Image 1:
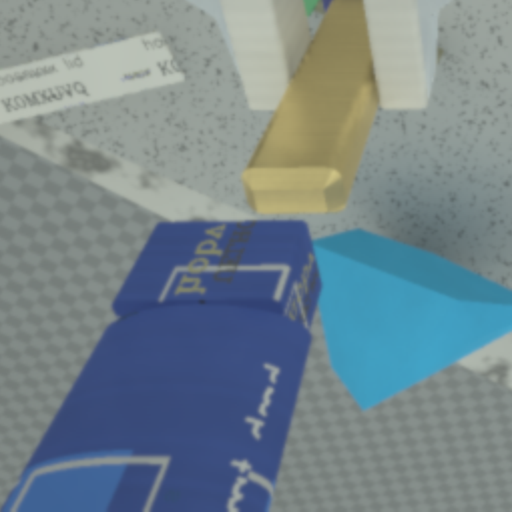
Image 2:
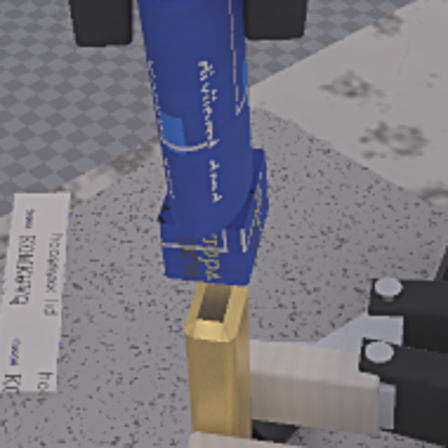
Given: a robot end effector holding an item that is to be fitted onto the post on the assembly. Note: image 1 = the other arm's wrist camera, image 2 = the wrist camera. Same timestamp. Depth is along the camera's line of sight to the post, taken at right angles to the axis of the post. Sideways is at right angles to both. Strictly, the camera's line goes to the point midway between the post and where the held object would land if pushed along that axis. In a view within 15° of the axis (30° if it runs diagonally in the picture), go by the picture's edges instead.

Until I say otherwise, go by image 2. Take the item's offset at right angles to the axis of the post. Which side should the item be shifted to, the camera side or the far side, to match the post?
The camera side, 2.8 mm.
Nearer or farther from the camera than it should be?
farther
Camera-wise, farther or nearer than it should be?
Farther
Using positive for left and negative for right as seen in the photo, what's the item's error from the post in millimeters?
-0.8 mm
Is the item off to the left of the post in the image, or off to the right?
It's off to the right.
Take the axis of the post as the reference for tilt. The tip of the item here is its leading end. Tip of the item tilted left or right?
Right
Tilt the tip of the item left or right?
Left
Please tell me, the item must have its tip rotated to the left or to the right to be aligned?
To the left.
